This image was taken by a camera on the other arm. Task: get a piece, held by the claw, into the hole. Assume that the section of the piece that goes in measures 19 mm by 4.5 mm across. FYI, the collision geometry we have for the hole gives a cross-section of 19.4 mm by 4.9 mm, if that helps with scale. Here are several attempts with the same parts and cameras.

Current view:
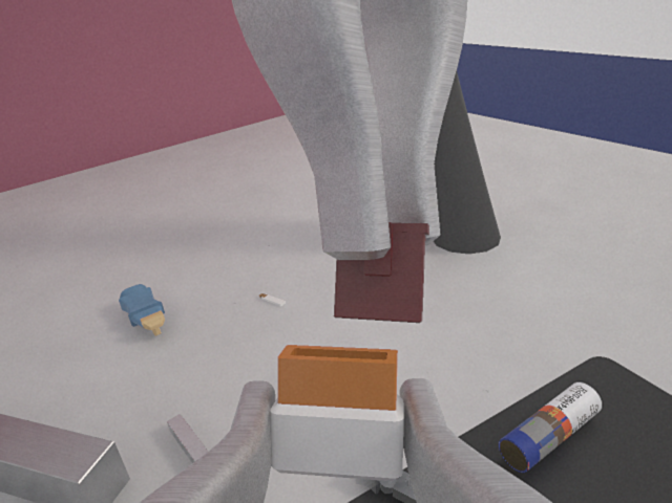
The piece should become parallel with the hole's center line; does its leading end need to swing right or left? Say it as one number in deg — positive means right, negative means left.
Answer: 2

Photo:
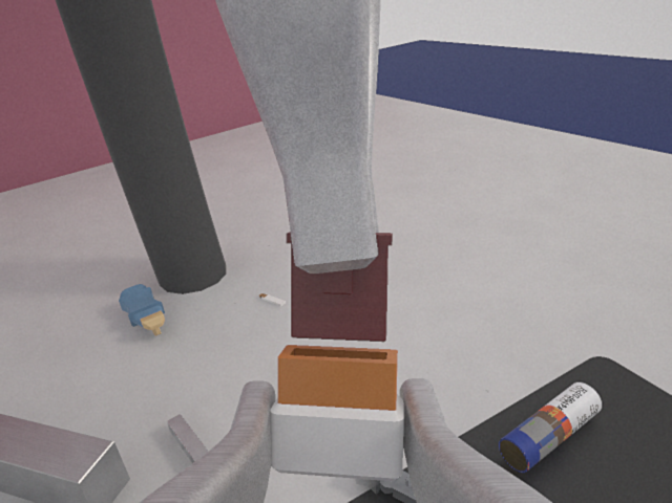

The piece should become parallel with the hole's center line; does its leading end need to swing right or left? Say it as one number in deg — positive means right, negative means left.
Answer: 0

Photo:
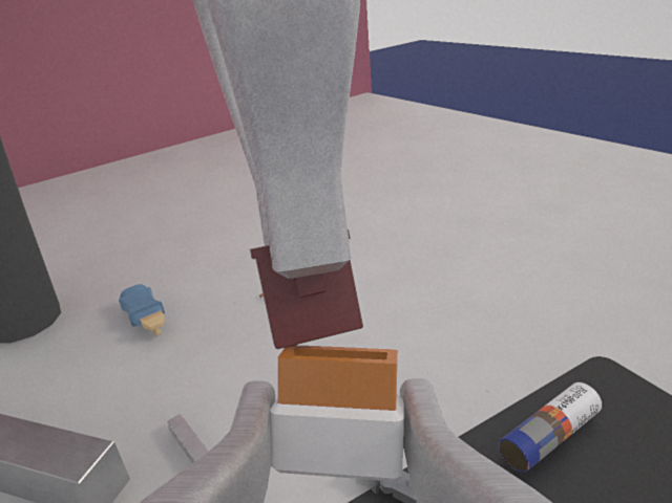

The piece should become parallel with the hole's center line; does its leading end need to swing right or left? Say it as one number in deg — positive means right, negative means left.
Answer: -12
